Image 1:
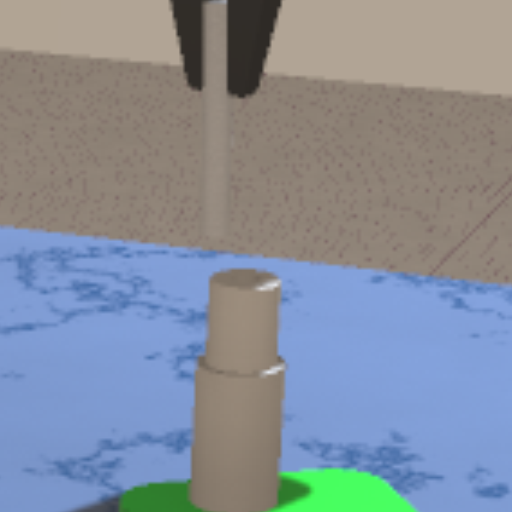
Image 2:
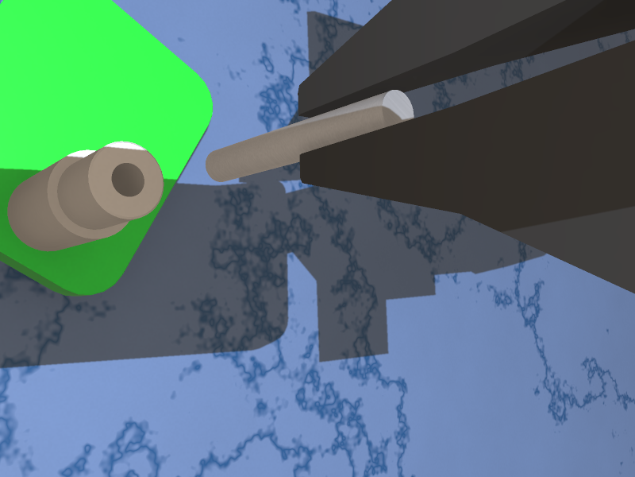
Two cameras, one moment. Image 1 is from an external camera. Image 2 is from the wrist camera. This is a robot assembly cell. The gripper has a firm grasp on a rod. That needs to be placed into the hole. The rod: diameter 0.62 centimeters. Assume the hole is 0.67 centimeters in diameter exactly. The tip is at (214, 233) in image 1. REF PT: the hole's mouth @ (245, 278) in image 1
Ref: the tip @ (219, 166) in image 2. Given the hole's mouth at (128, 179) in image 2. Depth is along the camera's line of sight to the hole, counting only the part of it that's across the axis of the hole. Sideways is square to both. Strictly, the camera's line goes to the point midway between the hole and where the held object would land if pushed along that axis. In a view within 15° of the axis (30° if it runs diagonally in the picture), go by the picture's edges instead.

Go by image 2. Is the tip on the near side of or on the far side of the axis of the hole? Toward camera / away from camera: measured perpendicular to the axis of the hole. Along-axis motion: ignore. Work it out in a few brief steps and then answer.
Image 2: tip at (219, 166), hole at (128, 179)
Image 1: tip at (214, 233), hole at (245, 278)
Let g be the gap along the axis, d the offset away from image 2's camera, and s the offset downward in image 2
s ≈ 3.8 mm
In image 2 it looks 16.5 mm out along the axis: 0.43 g + 0.9 d - 0.03 s = 16.5
In image 1 it looks 8.9 mm out along the axis: 0.96 g - 0.27 d + 0.07 s = 8.9
Solving: g = 12.5 mm, d = 12.5 mm
Final answer: far side
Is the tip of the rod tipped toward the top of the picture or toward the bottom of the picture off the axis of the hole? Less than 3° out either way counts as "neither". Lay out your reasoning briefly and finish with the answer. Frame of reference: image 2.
Tip at (219, 166)
30 mm back along its center line: (318, 136)
If it were straight, that would be at (317, 130)
The difference has a component of 5.6 px toward the bottom of the picture
At about 6.47 px/mm, that's 5.6 / 6.47 = 0.9 mm
Its rear end leans asin(0.9 / 30) = 2° that way, so its tip points toward the top of the picture
Final answer: neither
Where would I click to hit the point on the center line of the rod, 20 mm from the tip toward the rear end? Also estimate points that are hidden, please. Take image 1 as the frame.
(216, 137)
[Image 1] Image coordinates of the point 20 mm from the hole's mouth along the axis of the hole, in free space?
(250, 185)
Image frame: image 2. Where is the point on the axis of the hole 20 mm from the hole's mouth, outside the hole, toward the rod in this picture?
(175, 159)
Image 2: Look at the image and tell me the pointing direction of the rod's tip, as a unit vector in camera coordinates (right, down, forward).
[-0.63, 0.07, 0.77]
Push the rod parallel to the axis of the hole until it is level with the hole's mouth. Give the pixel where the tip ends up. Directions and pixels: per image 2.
(188, 177)
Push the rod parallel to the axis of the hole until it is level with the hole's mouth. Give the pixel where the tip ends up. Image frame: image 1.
(211, 292)
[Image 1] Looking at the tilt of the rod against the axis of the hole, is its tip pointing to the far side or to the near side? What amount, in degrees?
near side, 1°
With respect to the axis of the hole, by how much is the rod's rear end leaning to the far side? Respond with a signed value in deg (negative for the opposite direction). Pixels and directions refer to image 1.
1
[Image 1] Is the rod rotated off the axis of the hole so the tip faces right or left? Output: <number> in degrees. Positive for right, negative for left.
1
